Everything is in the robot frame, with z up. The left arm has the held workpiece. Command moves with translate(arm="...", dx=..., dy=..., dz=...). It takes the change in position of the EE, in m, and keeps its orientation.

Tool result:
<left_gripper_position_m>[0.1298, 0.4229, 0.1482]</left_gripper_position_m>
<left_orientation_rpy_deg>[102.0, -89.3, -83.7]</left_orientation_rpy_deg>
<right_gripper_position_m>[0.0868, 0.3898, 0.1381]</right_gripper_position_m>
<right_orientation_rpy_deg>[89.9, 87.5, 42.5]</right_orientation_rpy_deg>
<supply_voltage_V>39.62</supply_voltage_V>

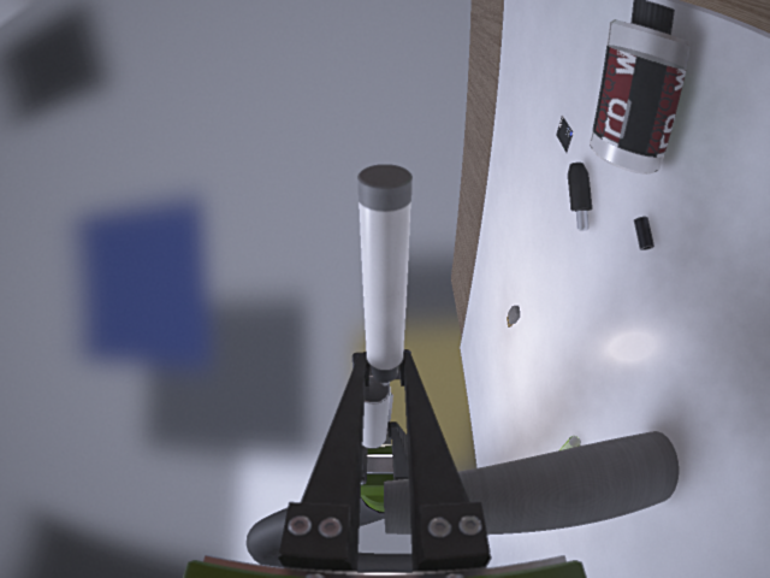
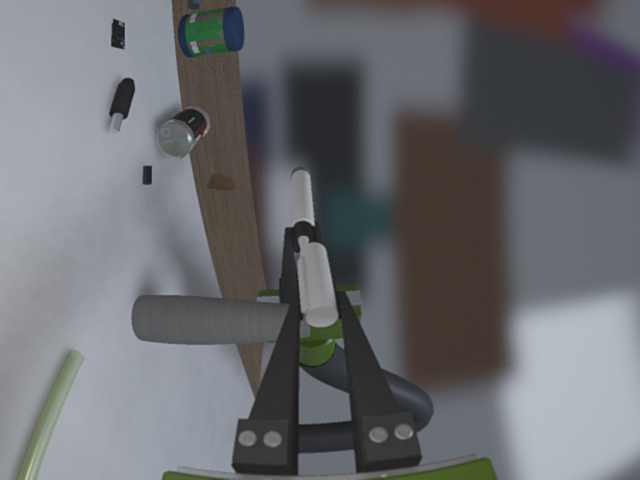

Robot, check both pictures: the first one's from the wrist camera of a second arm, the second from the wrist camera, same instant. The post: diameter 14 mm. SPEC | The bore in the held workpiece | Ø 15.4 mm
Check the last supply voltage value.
39.62 V

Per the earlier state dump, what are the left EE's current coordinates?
[0.1298, 0.4229, 0.1482]

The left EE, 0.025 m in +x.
translate(arm="left", dx=0.0250, dy=0.0000, dz=0.0000)
